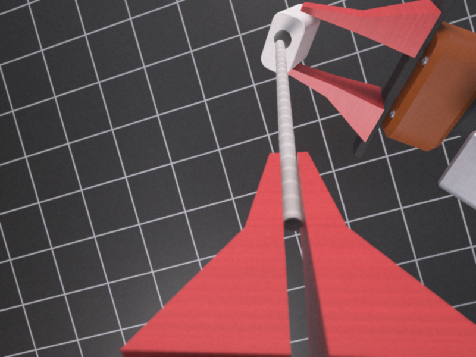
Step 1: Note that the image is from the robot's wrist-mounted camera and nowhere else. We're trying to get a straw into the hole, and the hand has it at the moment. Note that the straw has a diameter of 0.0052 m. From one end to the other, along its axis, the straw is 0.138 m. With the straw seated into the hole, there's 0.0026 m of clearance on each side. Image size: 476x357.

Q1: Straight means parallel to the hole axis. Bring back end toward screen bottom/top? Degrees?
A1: Toward screen top, 16°
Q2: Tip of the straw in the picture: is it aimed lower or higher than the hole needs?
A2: higher
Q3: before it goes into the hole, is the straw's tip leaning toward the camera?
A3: no
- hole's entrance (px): (282, 39)
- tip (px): (279, 44)
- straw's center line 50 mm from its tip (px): (282, 82)
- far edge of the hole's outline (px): (275, 44)
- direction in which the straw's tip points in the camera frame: [0.06, -0.62, 0.78]
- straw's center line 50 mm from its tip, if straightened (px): (242, 68)
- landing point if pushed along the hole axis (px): (285, 41)
